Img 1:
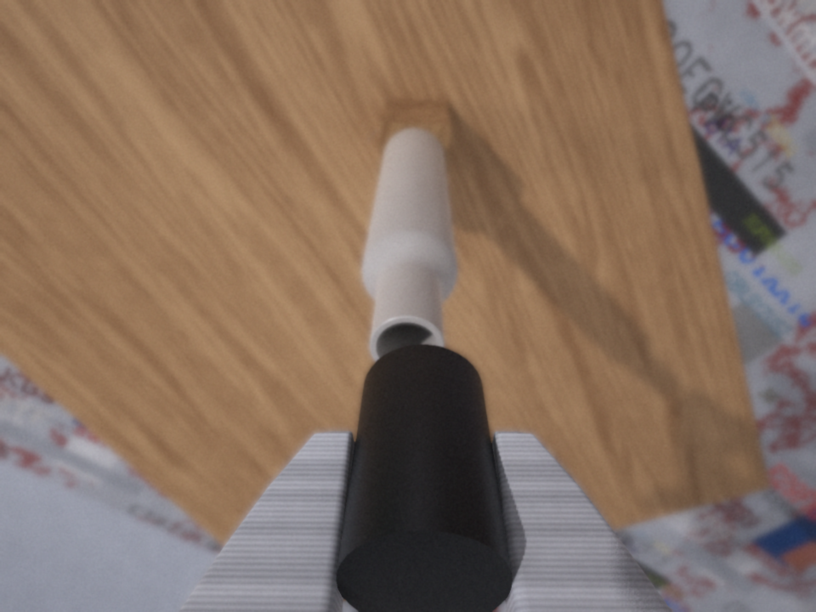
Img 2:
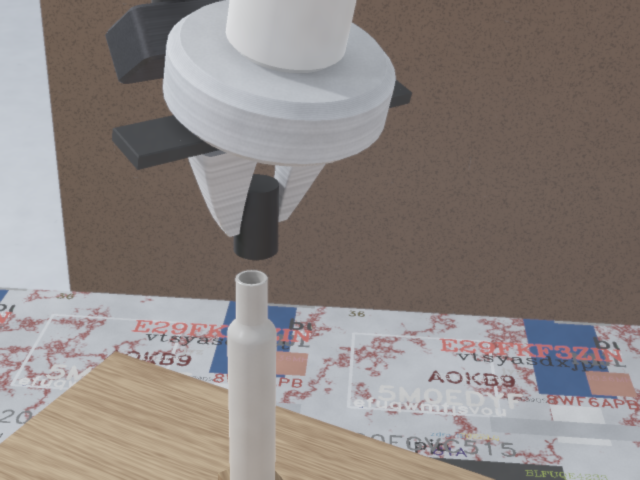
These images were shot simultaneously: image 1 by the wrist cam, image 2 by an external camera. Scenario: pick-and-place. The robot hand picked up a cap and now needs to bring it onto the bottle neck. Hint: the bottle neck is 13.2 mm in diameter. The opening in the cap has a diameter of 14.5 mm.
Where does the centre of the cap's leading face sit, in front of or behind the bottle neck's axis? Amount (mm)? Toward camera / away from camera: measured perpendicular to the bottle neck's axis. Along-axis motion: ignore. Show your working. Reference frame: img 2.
Img 2: leading end at (255, 249), bottle neck at (251, 277)
Img 1: leading end at (422, 391), bottle neck at (407, 348)
Let g be the gap along the axis, d the offset away from img 2's camera, and s the offset to the right in img 2
s ≈ 1.8 mm
In img 2 it looks 11.4 mm out along the axis: 0.87 g + 0.5 d = 11.4
In img 1 it looks 6.5 mm out along the axis: 0.61 g - 0.68 d + 0.41 s = 6.5
Solving: g = 11.9 mm, d = 2.2 mm
=> Behind, 2.2 mm

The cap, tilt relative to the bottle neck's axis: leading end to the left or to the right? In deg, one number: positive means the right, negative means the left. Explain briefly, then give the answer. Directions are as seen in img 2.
Leading end at (255, 249)
30 mm back along its center line: (255, 183)
If it were straight, that would be at (255, 183)
The difference has a component of 0.0 px to the right
At about 2.51 px/mm, that's 0.0 / 2.51 = 0.0 mm
Its rear end leans asin(0.0 / 30) = 0° that way
=> 0
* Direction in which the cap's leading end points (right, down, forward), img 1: [0.02, -0.54, 0.84]
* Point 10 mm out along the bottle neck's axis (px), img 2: (251, 256)
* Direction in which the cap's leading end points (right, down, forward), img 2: [-0.03, 0.89, 0.46]
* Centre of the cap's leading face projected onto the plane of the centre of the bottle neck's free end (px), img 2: (256, 275)
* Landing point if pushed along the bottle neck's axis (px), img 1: (422, 344)

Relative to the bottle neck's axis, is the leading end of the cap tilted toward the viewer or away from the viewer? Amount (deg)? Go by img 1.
0°

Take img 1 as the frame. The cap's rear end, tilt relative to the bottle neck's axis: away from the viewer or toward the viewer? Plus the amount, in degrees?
0°
